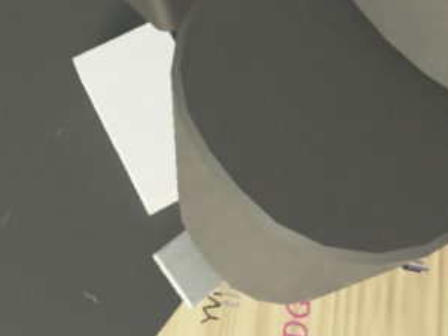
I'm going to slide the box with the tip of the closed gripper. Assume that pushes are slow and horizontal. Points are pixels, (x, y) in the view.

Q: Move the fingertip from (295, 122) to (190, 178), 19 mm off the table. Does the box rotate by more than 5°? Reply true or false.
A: true
